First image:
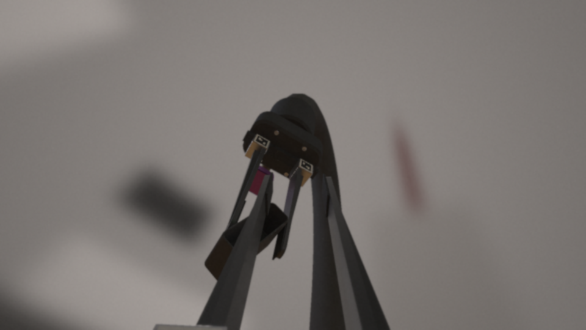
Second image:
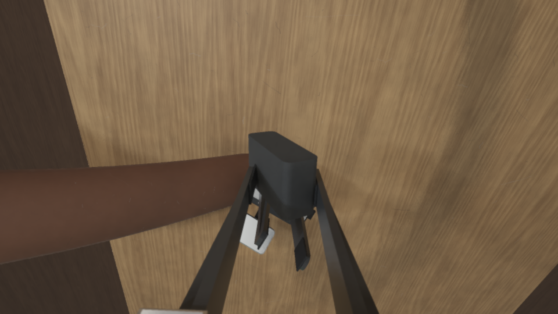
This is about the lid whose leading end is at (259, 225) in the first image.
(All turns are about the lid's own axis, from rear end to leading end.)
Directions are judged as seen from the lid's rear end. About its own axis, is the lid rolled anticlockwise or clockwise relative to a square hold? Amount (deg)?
28 deg anticlockwise
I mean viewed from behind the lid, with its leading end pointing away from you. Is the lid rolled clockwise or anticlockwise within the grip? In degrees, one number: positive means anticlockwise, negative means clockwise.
+28
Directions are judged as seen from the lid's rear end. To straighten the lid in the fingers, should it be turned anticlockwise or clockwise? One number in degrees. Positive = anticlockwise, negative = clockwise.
-28
